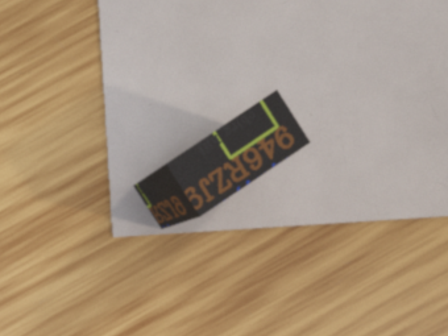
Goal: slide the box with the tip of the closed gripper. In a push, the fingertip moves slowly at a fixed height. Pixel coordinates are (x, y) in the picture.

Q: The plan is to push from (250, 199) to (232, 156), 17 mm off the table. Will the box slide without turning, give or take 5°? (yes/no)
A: no

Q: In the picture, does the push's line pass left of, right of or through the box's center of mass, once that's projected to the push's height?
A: Right of it

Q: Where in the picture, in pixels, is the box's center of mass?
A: (213, 166)

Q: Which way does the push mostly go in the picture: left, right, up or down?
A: up
